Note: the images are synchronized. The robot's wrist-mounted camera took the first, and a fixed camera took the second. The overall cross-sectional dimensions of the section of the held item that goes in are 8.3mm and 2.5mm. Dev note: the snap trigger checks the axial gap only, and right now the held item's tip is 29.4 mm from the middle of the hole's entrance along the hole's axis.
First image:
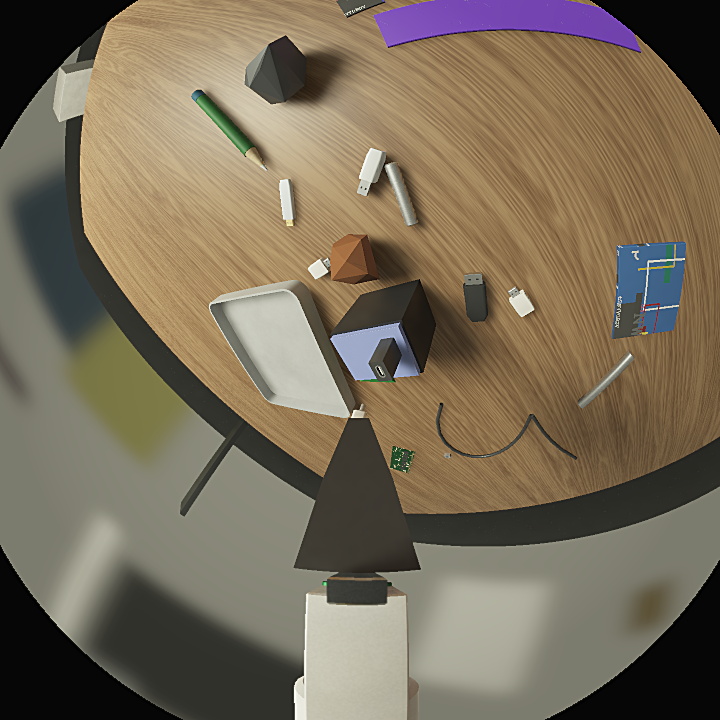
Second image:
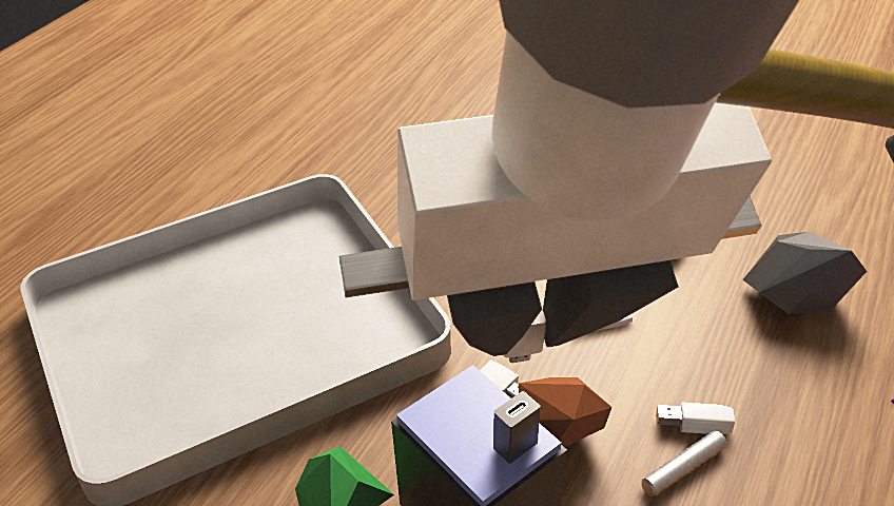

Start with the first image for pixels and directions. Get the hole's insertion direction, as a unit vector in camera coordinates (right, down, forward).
[0.36, -0.62, 0.70]

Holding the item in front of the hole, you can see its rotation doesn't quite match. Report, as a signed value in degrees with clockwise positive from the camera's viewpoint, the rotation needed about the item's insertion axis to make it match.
-28 degrees

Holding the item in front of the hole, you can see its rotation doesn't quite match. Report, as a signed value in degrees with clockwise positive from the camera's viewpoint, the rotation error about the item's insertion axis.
+28 degrees

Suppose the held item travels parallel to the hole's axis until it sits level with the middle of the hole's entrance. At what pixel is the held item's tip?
x=380, y=371

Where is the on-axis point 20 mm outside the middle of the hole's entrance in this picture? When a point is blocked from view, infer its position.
x=369, y=395

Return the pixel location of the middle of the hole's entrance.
x=380, y=371

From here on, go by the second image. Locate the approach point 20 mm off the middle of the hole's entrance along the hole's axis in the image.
x=518, y=375

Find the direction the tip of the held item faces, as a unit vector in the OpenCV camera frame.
[-0.02, 0.67, 0.74]

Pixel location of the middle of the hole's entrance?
x=517, y=408

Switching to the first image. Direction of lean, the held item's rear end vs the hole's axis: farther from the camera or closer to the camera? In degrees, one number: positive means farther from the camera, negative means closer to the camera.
-2

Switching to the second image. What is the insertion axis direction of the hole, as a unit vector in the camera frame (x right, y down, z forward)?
[0.02, 0.75, 0.67]

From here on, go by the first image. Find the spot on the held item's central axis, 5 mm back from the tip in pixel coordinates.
x=361, y=415

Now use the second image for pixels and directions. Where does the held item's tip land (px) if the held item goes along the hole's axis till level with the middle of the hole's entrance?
x=517, y=408

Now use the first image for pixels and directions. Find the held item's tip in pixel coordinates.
x=363, y=407

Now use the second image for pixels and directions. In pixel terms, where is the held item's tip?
x=519, y=359

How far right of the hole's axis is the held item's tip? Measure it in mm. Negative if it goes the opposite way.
0
